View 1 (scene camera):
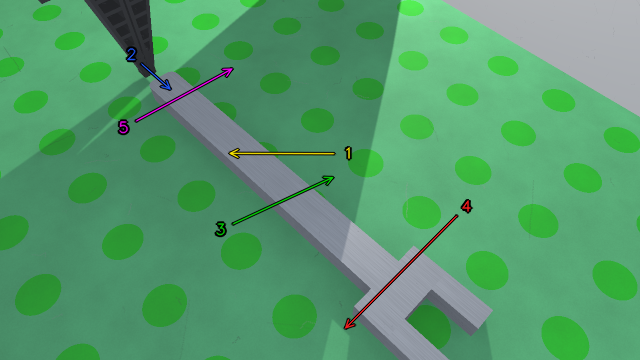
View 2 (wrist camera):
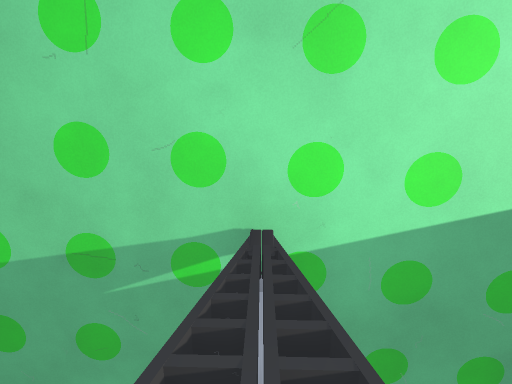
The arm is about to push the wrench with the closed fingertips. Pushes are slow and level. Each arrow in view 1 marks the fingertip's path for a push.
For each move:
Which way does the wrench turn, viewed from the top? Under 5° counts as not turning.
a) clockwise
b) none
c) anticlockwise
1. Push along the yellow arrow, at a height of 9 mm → c
